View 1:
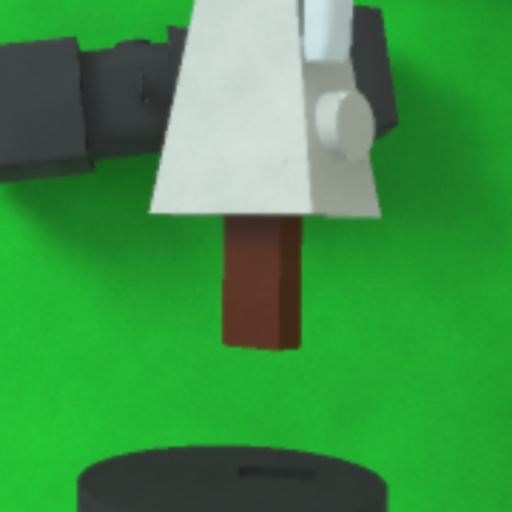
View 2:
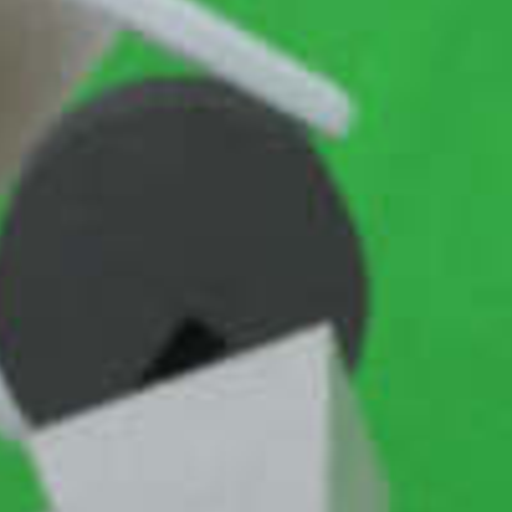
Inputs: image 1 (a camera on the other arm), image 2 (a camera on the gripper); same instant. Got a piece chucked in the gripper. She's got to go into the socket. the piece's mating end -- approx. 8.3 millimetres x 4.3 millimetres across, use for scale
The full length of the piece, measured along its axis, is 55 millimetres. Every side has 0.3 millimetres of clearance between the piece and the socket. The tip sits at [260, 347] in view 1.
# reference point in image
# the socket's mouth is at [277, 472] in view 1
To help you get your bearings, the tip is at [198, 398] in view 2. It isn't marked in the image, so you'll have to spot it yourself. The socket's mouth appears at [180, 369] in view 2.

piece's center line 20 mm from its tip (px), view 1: [263, 173]
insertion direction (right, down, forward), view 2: [-0.04, 0.03, 1.00]
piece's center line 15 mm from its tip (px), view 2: [208, 466]
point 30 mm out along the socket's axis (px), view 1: [280, 207]

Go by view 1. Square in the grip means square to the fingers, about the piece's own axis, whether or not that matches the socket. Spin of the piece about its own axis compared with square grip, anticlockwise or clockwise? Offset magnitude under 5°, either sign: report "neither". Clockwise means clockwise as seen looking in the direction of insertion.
anticlockwise
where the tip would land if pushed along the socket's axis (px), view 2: [194, 349]

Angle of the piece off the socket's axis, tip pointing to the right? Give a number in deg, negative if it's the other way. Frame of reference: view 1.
0

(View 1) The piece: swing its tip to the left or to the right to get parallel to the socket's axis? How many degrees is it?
0°
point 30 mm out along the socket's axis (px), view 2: [186, 490]
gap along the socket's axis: 14 mm

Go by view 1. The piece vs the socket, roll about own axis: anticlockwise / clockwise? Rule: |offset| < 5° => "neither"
clockwise

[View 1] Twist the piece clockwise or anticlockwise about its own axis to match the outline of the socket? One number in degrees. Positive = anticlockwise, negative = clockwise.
35
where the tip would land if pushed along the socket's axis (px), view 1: [259, 471]

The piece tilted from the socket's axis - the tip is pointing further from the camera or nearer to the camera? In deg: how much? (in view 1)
2° nearer

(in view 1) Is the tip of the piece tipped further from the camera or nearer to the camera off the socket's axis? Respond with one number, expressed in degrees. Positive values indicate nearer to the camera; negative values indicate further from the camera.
2

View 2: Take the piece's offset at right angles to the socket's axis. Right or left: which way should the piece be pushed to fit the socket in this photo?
It should be pushed to the left.

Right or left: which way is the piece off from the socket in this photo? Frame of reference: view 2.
It's off to the right.
